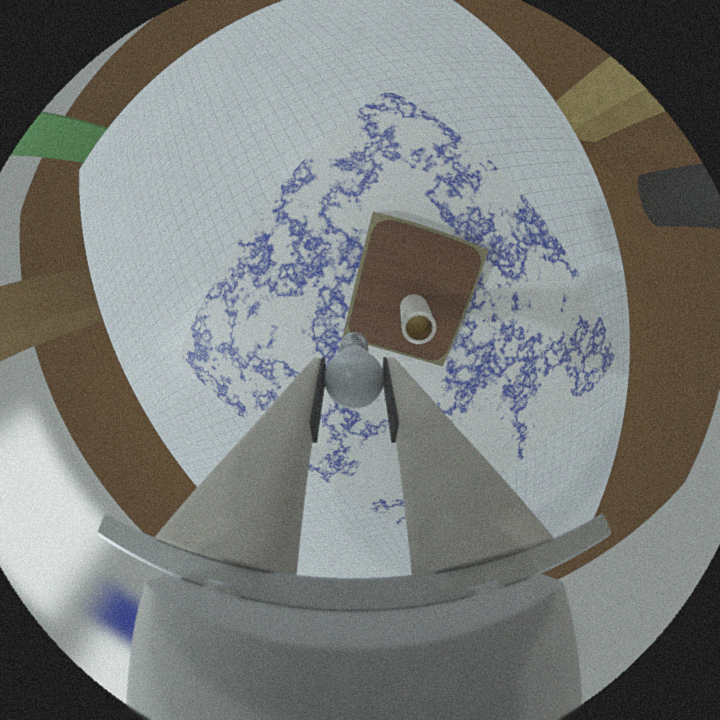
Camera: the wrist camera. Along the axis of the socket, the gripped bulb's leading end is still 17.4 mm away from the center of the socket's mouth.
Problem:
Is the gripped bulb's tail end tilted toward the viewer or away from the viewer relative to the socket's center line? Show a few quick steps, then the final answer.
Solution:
Leading end at (354, 343)
30 mm back along its center line: (354, 387)
If it were straight, that would be at (341, 382)
The difference has a component of 5.5 px away from the viewer
At about 2.49 px/mm, that's 5.5 / 2.49 = 2.2 mm
Its tail end leans asin(2.2 / 30) = 4° that way, so its leading end points toward the viewer
So: away
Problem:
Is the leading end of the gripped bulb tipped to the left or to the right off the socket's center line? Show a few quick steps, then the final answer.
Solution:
Leading end at (354, 343)
30 mm back along its center line: (354, 387)
If it were straight, that would be at (341, 382)
The difference has a component of 12.8 px to the right
At about 2.98 px/mm, that's 12.8 / 2.98 = 4.3 mm
Its tail end leans asin(4.3 / 30) = 8° that way, so its leading end points to the left
So: left
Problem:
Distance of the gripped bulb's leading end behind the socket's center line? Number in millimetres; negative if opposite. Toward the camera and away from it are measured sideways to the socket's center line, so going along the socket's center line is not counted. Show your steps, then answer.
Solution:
Leading end at (354, 343), socket at (419, 328)
Gap along the axis ≈ 17.4 mm
Pushed straight in, it lands at (359, 329)
Its miss has a component of 4.5 px away from the viewer
Scale that way ≈ 1.9 px/mm
Offset = 4.5 / 1.9 = 2.4 mm
So: 2.4
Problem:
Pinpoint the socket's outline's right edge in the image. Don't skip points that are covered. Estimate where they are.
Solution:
(432, 329)
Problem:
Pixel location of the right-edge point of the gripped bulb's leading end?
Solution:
(367, 343)
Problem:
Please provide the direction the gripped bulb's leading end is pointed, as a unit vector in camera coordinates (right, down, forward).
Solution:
[0.00, -0.57, 0.82]
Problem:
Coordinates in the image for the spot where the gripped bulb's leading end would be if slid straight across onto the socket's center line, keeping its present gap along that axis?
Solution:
(422, 343)
